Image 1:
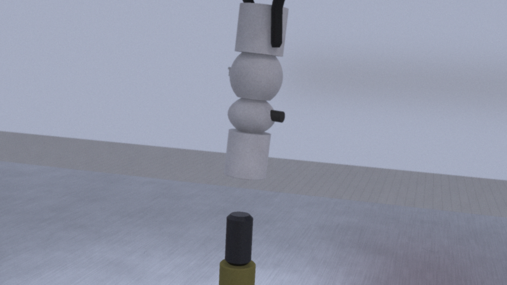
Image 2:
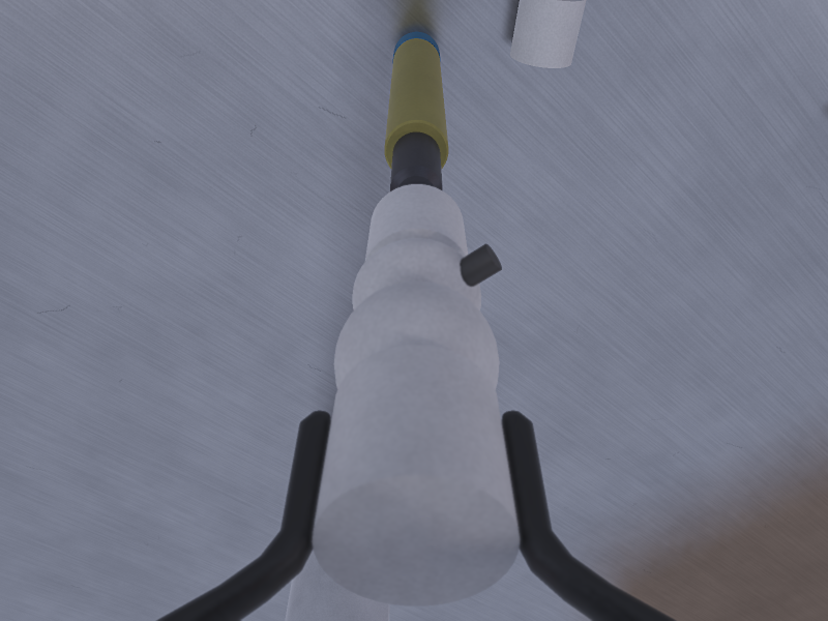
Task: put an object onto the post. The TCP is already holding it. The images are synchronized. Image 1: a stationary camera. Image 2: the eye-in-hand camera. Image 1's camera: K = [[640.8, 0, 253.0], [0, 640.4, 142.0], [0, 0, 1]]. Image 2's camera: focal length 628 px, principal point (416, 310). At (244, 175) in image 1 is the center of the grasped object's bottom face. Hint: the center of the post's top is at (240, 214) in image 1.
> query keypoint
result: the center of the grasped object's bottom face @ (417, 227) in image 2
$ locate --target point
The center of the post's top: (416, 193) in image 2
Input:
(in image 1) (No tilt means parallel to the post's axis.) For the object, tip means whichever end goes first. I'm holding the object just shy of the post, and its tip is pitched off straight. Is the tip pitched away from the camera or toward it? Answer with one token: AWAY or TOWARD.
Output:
TOWARD
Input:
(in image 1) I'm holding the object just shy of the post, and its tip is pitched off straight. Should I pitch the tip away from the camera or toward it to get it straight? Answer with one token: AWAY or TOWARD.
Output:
AWAY
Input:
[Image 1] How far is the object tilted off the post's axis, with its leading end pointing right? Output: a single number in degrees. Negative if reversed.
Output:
-3.8
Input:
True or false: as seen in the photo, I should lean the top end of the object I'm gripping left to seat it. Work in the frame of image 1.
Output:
True
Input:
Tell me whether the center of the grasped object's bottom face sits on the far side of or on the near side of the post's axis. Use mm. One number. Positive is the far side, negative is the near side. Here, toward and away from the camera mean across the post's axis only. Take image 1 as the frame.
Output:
1
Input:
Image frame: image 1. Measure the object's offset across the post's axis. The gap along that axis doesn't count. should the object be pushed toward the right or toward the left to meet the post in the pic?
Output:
toward the left
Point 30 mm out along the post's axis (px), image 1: (242, 156)
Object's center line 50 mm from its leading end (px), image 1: (256, 77)
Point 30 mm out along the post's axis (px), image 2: (416, 257)
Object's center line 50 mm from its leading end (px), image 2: (416, 362)
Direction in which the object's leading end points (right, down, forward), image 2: [0.00, -0.55, 0.84]
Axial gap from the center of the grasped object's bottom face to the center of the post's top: 20 mm
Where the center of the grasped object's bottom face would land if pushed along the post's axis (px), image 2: (417, 188)
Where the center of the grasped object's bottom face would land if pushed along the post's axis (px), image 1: (243, 214)
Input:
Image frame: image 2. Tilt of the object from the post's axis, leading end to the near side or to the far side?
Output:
Far side
